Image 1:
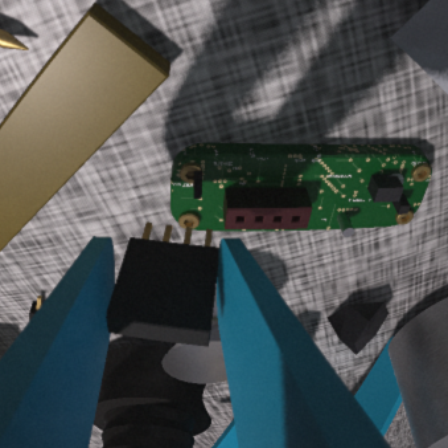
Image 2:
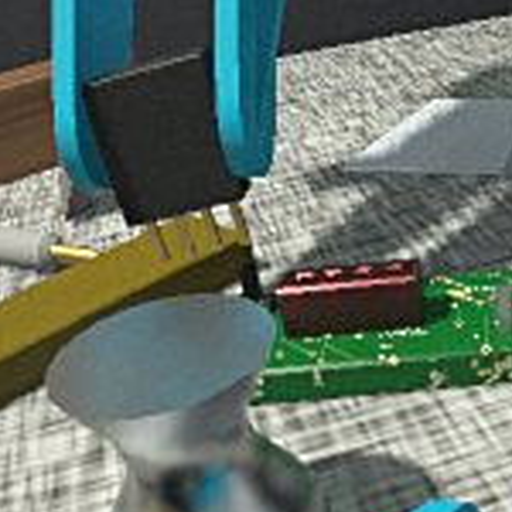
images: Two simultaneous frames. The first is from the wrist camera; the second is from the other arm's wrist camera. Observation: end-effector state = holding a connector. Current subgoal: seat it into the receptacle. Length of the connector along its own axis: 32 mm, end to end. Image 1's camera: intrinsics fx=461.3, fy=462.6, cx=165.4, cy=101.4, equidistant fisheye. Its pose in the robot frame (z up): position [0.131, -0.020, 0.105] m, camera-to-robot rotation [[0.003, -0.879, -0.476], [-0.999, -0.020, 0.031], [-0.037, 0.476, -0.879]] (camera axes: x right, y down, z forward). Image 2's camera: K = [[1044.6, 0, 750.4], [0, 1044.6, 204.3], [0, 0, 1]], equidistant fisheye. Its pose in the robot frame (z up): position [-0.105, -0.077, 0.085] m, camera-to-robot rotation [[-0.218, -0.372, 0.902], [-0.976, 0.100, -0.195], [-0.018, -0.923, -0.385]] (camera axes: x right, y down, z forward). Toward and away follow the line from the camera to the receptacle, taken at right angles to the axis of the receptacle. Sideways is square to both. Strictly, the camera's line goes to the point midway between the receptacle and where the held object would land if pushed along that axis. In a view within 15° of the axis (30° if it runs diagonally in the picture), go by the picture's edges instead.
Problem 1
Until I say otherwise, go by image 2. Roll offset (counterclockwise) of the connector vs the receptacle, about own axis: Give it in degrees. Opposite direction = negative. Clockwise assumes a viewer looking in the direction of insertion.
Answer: 0
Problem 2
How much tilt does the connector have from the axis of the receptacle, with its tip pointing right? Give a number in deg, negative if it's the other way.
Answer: 7
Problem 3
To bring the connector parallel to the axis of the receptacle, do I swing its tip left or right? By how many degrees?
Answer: left, 7 degrees
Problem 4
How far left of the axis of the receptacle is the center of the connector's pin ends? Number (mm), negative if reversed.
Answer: 22
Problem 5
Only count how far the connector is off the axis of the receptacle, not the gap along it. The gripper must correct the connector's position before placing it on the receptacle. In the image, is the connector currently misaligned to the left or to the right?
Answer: To the left
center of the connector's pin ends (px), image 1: (179,228)
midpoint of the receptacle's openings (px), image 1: (268,219)
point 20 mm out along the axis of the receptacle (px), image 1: (279,277)
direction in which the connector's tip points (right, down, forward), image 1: [0.16, -0.47, 0.87]
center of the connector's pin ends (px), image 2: (205,251)
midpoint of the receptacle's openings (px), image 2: (347,273)
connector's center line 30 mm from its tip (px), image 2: (147,77)
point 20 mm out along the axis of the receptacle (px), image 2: (326,155)
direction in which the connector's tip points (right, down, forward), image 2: [0.14, 0.90, 0.41]
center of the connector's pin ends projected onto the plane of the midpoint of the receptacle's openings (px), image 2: (212,281)
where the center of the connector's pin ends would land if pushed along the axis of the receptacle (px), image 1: (179,213)
